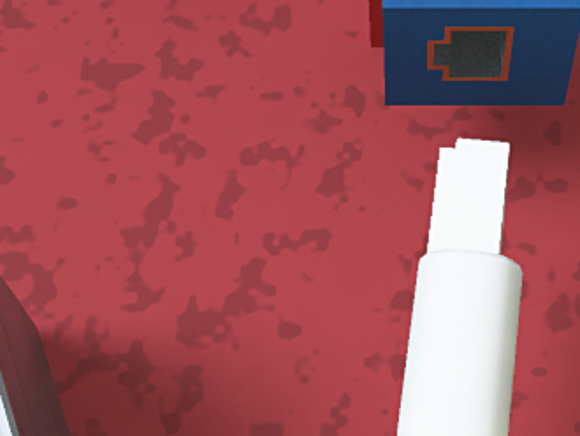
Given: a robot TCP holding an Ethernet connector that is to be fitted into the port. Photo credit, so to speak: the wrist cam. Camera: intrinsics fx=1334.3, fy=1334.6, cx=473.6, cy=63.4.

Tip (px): (483, 157)
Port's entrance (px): (477, 54)
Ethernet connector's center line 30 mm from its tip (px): (458, 387)
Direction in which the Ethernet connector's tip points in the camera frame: [0.10, -0.88, 0.46]
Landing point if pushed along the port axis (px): (479, 54)
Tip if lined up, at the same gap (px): (480, 157)
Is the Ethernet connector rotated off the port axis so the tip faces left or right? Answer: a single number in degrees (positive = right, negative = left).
8
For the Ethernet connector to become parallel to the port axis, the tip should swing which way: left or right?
Left
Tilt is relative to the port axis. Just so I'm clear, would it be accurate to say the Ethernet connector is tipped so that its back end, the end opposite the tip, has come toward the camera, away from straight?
No
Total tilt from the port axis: 8°
